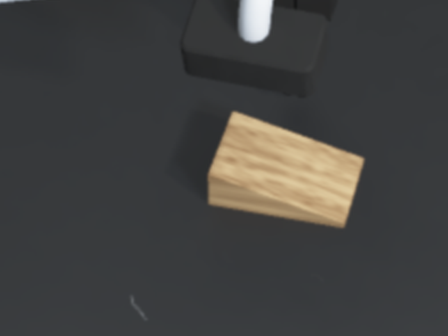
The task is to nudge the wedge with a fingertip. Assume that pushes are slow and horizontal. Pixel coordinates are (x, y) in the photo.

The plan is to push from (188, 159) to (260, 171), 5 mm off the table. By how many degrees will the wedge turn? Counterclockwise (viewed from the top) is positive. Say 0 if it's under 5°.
0
